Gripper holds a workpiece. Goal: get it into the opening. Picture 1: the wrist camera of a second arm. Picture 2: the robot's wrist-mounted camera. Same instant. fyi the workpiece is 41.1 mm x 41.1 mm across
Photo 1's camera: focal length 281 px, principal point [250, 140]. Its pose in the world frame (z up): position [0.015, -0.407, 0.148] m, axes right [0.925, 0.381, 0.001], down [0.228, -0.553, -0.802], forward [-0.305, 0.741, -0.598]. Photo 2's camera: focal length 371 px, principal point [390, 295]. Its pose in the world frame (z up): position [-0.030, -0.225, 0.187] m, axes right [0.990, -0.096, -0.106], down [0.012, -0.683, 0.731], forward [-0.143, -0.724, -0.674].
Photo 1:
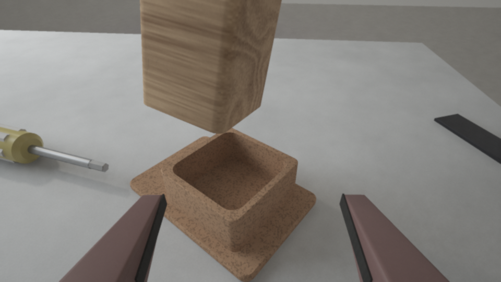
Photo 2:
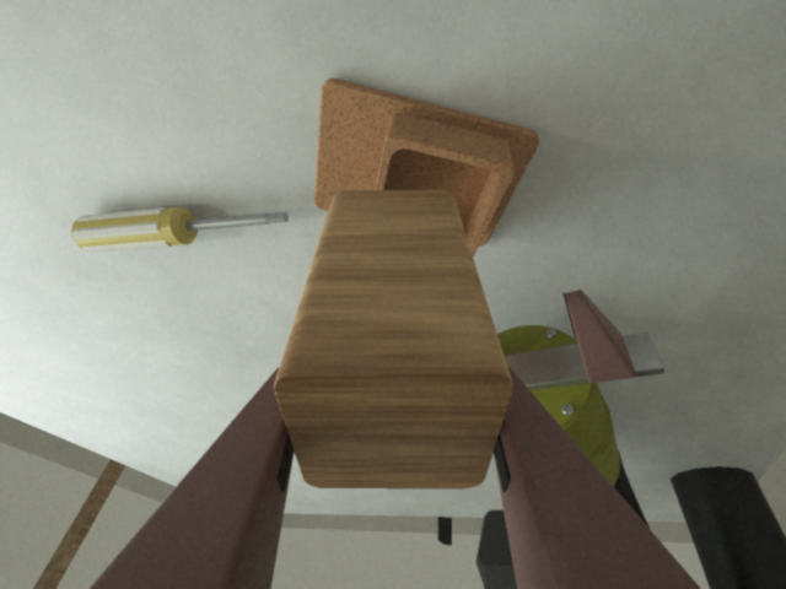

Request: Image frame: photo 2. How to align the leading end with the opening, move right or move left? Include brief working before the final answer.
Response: Leading end at [393, 244], opening at [433, 207]
Gap along the axis ≈ 29.5 mm
Pushed straight in, it lands at [400, 199]
Its miss has a component of 33.7 px left
Scale that way ≈ 2.41 px/mm
Offset = 33.7 / 2.41 = 14.0 mm
Answer: right
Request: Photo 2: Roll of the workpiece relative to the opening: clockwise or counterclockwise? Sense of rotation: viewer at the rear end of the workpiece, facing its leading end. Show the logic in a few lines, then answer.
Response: Across its leading end, its midline runs from [336, 245] to [450, 244]
Matched to the opening, that would run from [336, 233] to [447, 255]
So it's rolled about 13° counterclockwise
Answer: counterclockwise
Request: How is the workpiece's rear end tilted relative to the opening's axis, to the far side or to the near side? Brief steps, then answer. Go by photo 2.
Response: If it were straight, the workpiece would be seen about 40° from end-on
It's seen about 30° from end-on
Its rear end leans 40 - 30 = 10° to the near side, so its leading end points to the far side
Answer: near side
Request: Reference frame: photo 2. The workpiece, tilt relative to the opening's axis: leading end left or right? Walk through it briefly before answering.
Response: Leading end at [393, 244]
50 mm back along its center line: [393, 345]
If it were straight, that would be at [374, 363]
The difference has a component of 17.9 px right
At about 3.82 px/mm, that's 17.9 / 3.82 = 4.7 mm
Its rear end leans asin(4.7 / 50) = 5° that way, so its leading end points left
Answer: left
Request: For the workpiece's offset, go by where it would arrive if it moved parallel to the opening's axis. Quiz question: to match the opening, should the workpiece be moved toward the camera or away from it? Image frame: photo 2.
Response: Away from it
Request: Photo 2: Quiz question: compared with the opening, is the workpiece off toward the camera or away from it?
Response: Toward it
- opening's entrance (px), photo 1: [230, 164]
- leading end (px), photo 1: [206, 103]
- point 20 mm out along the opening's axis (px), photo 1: [228, 132]
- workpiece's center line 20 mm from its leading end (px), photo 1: [209, 61]
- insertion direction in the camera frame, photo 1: [0.00, 0.80, 0.60]
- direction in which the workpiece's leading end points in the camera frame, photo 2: [0.01, -0.62, 0.79]
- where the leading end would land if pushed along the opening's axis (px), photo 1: [211, 153]
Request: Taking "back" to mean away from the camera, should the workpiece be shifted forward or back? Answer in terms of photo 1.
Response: forward
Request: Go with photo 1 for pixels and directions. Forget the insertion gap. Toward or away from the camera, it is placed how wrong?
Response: Too far away from the camera
